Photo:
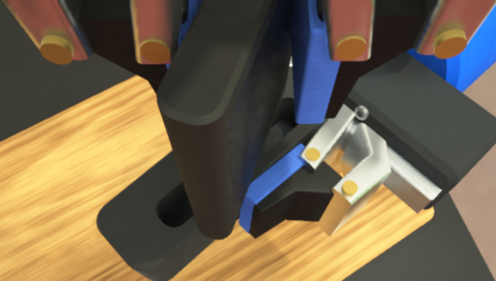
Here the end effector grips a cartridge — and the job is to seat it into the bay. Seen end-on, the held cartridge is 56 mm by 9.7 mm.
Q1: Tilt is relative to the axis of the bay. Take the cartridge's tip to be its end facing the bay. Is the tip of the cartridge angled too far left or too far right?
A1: Too far left
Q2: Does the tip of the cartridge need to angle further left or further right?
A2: Further right
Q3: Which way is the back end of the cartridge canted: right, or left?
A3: It's canted right.
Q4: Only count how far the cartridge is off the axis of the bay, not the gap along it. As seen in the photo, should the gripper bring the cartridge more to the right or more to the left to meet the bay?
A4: It should bring it more to the left.
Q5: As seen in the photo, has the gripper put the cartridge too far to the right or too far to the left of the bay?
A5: It has put it too far to the right.
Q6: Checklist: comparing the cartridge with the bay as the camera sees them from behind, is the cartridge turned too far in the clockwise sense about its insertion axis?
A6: No
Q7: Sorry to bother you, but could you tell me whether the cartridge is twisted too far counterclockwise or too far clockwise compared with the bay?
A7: Counterclockwise
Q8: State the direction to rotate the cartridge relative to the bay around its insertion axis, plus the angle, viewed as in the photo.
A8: clockwise, 27.9°
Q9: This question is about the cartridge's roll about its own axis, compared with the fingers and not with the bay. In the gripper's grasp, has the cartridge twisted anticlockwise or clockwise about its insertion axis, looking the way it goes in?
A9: Clockwise
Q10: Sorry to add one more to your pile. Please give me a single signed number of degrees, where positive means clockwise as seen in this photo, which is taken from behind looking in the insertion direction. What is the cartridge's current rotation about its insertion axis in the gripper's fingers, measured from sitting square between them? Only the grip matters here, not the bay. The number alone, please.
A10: 19.3
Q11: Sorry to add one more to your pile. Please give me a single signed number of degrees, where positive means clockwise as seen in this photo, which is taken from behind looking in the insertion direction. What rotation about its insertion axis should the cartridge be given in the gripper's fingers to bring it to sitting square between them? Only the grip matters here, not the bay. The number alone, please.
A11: -19.3
